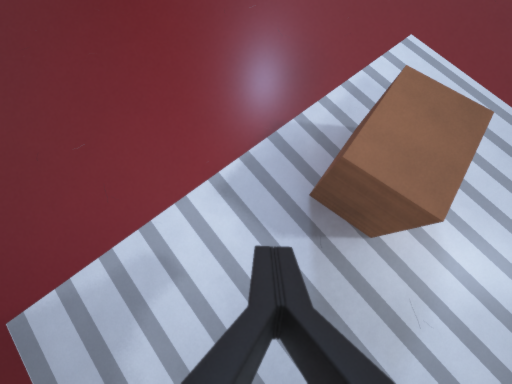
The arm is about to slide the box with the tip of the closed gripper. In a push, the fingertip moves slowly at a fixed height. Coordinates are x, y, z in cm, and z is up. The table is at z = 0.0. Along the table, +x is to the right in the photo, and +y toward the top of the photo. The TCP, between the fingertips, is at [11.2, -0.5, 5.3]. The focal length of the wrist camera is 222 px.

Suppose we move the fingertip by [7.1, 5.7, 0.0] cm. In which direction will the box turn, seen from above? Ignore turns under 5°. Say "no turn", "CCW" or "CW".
no turn
